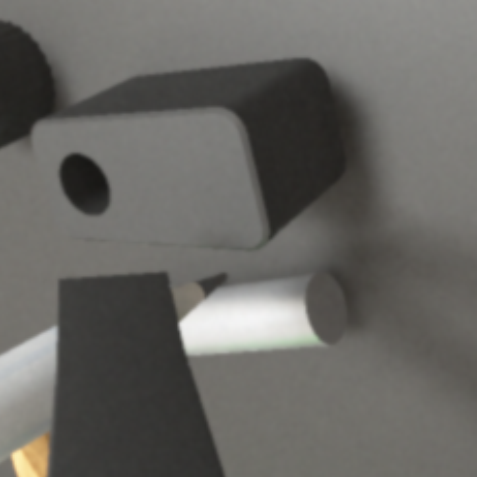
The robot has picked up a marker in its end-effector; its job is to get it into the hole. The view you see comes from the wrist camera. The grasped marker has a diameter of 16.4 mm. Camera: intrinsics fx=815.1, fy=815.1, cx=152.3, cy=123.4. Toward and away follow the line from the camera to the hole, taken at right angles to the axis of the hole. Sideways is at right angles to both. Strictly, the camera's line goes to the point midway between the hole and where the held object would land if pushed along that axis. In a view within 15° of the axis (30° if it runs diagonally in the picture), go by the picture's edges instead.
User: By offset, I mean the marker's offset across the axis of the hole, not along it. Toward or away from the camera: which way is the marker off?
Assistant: Toward the camera
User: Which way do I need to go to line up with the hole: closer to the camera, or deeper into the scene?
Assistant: Deeper into the scene.
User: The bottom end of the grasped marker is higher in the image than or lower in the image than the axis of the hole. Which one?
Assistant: Lower
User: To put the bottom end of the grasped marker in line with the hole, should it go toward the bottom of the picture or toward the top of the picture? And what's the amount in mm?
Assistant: Up, 37.7 mm
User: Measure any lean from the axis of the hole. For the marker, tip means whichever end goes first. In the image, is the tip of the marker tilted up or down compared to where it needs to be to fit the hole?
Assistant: down
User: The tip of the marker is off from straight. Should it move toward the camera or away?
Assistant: away
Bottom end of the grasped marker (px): (225, 275)
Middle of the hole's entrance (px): (84, 184)
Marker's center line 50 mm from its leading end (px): (53, 376)
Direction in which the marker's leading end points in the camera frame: [0.72, -0.27, 0.64]
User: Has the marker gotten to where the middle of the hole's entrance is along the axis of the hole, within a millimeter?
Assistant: Yes
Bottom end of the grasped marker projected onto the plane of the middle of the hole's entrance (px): (226, 275)
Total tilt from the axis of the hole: 9°
